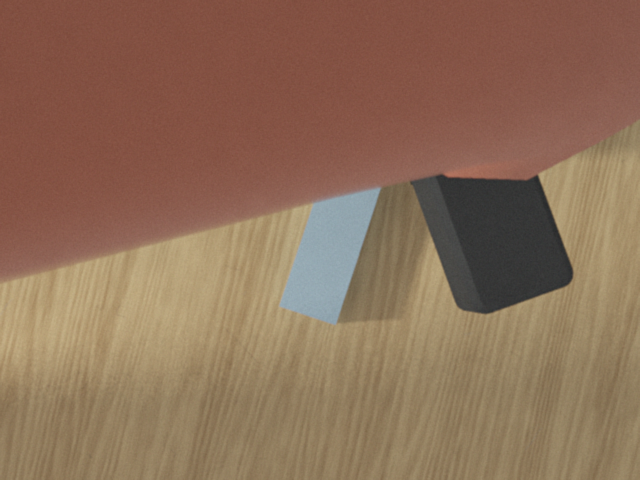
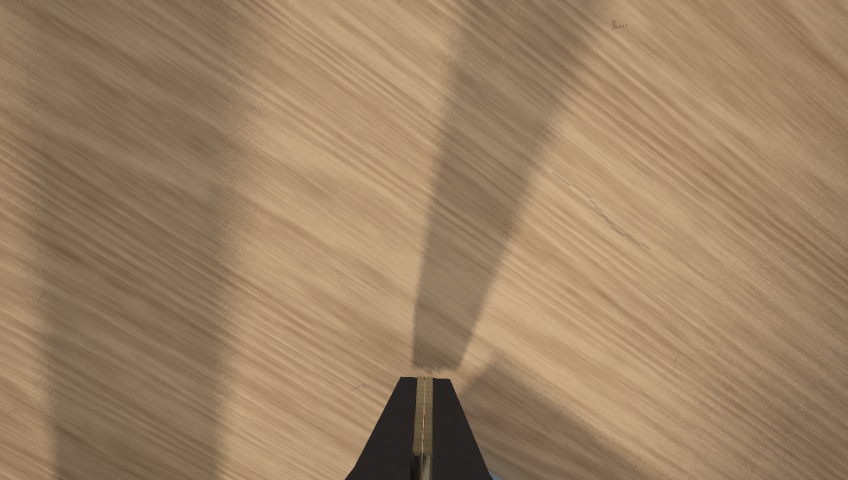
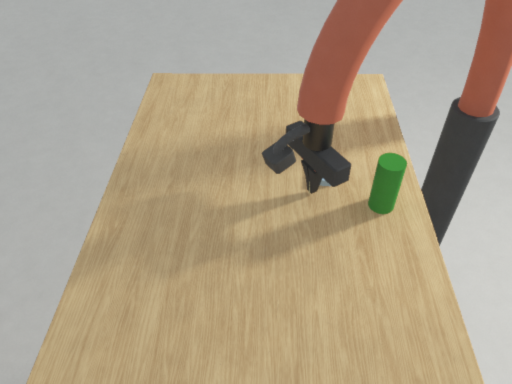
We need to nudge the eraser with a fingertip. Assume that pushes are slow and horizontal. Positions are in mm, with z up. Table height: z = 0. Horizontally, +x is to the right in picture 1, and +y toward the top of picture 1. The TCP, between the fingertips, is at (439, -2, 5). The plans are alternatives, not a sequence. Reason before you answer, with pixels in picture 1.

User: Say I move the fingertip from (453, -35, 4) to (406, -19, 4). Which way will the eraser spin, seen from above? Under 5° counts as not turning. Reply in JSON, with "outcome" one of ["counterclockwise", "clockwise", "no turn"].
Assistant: Center of mass: (330, 246)
Path: (449, 230) to (334, 192)
Looking along the push, its line passes 21 mm right of the center of mass.
Pushing on the right turns it counterclockwise.
Answer: {"outcome": "counterclockwise"}

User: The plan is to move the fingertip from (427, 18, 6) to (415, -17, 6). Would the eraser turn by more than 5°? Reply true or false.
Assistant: Center of mass: (330, 246)
Path: (384, 100) to (355, 186)
Looking along the push, its line passes 2 mm left of the center of mass.
That leaves almost no lever to turn it.
Answer: false

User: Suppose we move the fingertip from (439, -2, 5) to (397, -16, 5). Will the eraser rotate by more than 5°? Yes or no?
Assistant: Center of mass: (330, 246)
Path: (413, 148) to (310, 184)
Looking along the push, its line passes 26 mm right of the center of mass.
Pushing on the right turns it counterclockwise.
Answer: Yes
